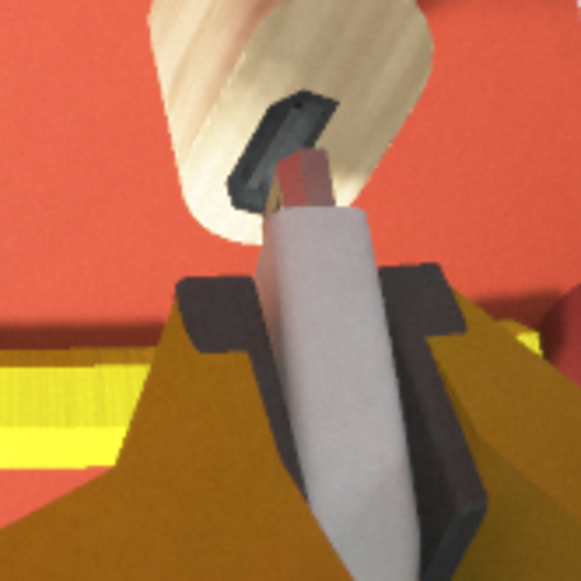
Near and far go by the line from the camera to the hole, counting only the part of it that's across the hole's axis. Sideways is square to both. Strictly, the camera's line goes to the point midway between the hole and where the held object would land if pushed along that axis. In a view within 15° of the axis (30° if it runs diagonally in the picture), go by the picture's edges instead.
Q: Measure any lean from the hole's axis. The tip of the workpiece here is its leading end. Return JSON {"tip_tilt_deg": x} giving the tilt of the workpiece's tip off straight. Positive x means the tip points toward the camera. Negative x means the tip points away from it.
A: {"tip_tilt_deg": 11}
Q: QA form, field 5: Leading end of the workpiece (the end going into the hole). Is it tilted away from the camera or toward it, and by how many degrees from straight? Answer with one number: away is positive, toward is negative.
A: -11°
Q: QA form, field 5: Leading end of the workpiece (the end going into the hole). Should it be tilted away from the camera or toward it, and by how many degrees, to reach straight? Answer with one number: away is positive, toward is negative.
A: 11°
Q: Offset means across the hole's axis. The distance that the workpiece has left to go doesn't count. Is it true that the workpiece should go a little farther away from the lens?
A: Yes
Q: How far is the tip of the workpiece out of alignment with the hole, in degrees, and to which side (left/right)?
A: 8 degrees, right
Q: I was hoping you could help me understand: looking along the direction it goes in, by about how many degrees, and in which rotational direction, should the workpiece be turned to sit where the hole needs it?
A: 21° clockwise
